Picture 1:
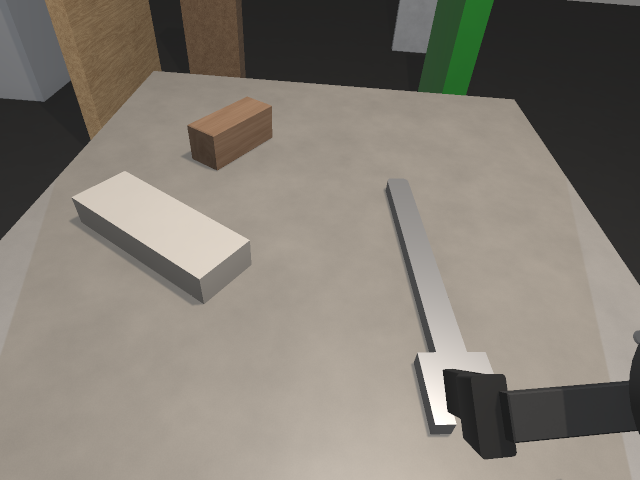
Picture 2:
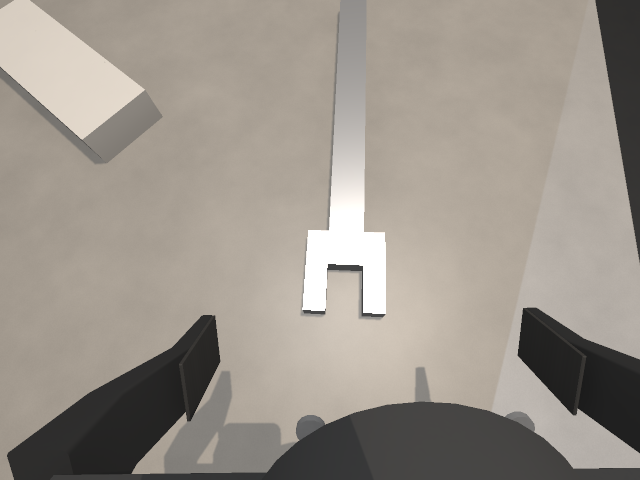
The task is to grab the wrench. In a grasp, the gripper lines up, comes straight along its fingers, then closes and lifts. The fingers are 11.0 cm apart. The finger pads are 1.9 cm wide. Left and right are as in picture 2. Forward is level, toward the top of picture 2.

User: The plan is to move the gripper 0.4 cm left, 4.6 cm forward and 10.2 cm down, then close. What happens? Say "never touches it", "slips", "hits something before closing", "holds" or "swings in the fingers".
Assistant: swings in the fingers
